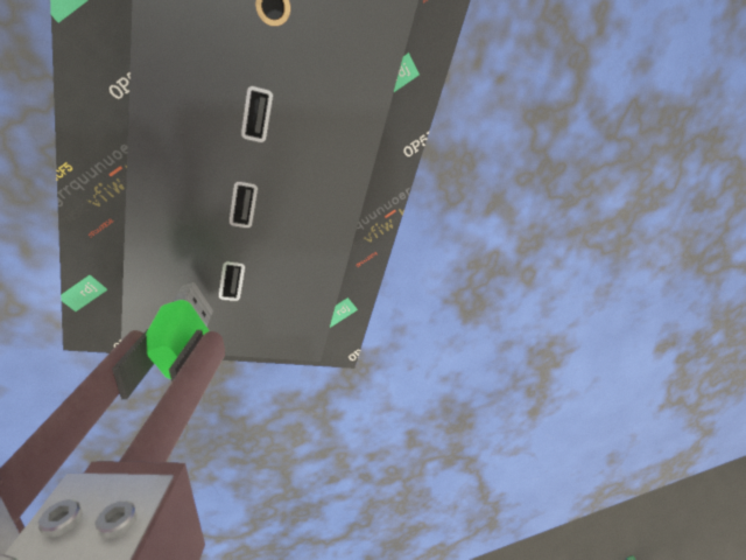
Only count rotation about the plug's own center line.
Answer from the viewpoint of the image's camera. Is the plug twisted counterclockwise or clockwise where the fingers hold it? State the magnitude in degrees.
Counterclockwise, 18°

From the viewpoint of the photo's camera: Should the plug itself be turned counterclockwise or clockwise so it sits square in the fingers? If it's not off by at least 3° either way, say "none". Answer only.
Clockwise
